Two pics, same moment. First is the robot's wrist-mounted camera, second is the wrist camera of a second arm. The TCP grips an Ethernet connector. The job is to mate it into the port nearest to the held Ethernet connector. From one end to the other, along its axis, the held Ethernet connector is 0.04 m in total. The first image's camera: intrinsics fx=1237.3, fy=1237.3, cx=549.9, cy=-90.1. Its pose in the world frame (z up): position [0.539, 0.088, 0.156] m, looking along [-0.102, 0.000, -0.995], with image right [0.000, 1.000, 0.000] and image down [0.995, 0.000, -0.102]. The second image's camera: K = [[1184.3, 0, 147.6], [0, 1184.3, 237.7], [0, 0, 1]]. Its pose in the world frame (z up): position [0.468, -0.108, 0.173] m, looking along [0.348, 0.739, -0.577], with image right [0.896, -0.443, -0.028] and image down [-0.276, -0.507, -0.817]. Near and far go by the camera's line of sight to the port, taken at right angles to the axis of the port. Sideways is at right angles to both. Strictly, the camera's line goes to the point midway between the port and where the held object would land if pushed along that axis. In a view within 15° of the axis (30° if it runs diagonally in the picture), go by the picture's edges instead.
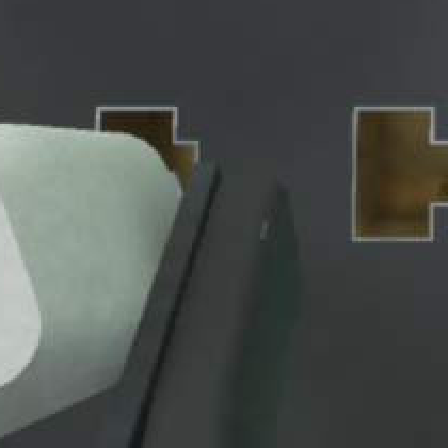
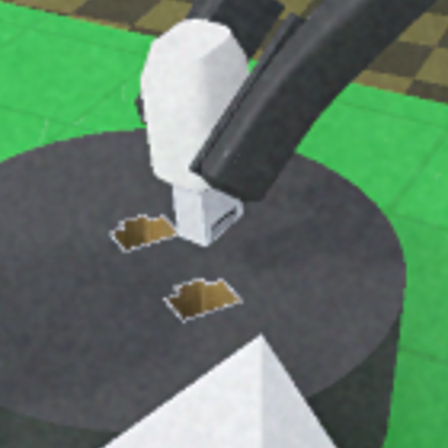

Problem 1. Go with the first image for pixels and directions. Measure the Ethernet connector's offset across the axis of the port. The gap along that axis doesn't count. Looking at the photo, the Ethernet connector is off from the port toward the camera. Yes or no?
Yes

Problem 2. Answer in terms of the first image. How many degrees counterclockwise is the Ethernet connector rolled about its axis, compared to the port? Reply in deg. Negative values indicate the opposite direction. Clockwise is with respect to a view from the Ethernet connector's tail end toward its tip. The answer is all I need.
24
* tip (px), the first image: (163, 249)
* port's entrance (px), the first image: (134, 173)
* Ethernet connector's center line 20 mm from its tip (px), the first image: (74, 265)
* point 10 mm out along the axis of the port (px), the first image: (97, 185)
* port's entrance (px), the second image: (203, 300)
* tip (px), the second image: (211, 225)
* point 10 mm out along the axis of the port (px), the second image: (203, 257)
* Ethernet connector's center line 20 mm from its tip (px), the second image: (201, 138)
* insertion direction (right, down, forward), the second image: [0.03, 0.82, 0.58]
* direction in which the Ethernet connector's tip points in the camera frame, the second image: [0.12, 0.77, 0.62]
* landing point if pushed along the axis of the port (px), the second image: (211, 273)
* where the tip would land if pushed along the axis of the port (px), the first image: (200, 229)
